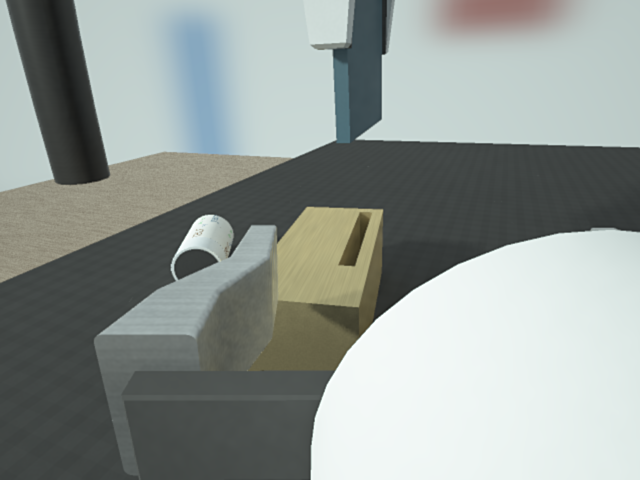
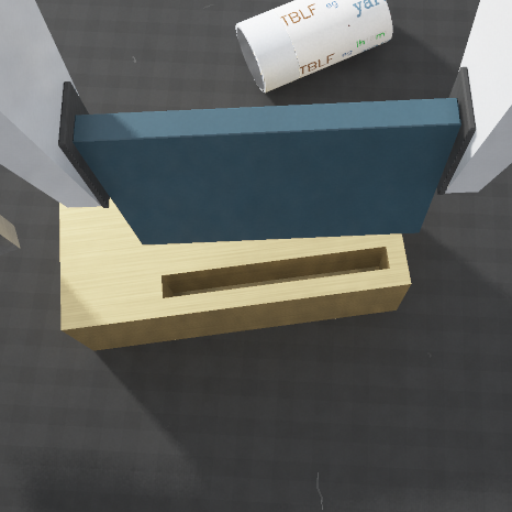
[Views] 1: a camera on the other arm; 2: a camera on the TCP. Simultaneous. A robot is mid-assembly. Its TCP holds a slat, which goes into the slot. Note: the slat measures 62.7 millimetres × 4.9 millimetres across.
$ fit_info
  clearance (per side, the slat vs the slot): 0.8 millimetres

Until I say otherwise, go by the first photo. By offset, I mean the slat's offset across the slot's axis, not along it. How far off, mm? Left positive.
-2 mm
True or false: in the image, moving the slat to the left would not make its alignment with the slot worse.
True
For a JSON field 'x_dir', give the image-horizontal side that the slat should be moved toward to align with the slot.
left
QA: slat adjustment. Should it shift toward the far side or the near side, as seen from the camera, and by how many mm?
Near side, 2 mm
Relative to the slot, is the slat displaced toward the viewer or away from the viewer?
Away from the viewer
